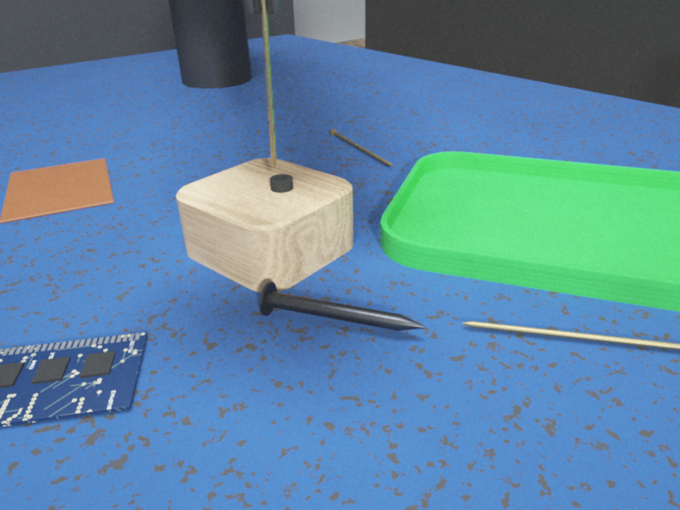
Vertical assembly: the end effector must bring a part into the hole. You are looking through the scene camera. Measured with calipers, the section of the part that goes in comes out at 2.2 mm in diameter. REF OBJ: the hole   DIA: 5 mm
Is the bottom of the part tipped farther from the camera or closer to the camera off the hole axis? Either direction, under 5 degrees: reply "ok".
ok
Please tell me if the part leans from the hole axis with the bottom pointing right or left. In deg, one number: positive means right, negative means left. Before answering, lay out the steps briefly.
Bottom at (274, 167)
50 mm back along its center line: (265, 35)
If it were straight, that would be at (262, 33)
The difference has a component of 3.3 px right
At about 2.87 px/mm, that's 3.3 / 2.87 = 1.1 mm
Its top leans asin(1.1 / 50) = 1° that way, so its bottom points left
=> -1
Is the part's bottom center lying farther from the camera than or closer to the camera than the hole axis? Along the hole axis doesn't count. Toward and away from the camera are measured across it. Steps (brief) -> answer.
Bottom at (274, 167), hole at (281, 178)
Gap along the axis ≈ 6.2 mm
Pushed straight in, it lands at (275, 181)
Its miss has a component of 3.2 px closer to the camera
Scale that way ≈ 0.93 px/mm
Offset = 3.2 / 0.93 = 3.4 mm
=> Closer
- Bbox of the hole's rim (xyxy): [275, 175, 287, 180]
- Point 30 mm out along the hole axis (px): (275, 105)
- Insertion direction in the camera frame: [0.02, 0.86, 0.50]
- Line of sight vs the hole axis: 68 degrees
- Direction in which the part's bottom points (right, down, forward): [-0.01, 0.83, 0.56]
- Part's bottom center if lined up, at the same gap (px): (280, 164)
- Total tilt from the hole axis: 4 degrees
